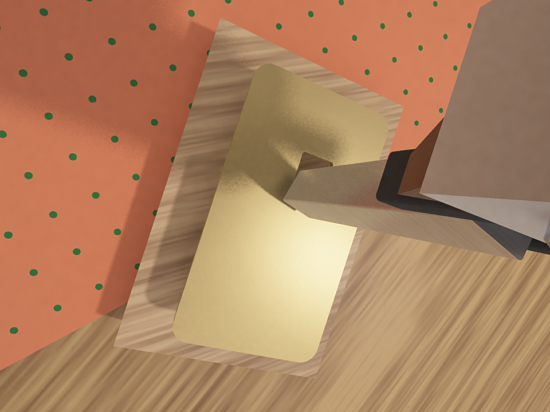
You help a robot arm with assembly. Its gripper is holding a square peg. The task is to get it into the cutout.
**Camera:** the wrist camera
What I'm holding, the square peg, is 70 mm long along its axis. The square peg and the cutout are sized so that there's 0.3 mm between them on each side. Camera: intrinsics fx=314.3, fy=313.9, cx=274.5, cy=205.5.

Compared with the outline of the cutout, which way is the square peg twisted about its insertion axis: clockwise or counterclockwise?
It's twisted clockwise.
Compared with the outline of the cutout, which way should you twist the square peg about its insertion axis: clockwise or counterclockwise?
Twist it counterclockwise.
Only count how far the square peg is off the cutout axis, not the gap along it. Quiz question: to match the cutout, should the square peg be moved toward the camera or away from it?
Away from it
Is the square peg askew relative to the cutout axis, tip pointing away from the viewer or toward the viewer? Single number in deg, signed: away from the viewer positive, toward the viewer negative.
-3
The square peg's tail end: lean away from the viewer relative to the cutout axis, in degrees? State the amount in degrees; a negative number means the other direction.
+3
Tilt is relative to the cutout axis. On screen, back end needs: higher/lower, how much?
Lower, 2°
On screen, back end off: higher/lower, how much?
Higher, 2°
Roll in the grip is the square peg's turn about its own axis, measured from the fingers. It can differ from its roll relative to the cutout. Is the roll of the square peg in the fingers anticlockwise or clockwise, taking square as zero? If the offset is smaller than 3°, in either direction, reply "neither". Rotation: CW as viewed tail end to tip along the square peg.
Clockwise
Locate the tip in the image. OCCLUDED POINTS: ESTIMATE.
(305, 194)
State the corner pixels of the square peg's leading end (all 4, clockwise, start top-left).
(300, 169), (327, 189), (310, 218), (282, 200)
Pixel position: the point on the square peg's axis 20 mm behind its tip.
(334, 195)
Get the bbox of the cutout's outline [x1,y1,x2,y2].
[292, 151, 333, 195]
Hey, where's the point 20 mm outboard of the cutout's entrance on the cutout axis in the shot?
(338, 173)
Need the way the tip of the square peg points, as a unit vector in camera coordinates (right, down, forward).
[-0.33, -0.05, 0.94]
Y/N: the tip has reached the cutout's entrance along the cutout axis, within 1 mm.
No
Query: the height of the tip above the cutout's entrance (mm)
6.6
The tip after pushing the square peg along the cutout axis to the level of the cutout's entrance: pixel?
(298, 193)
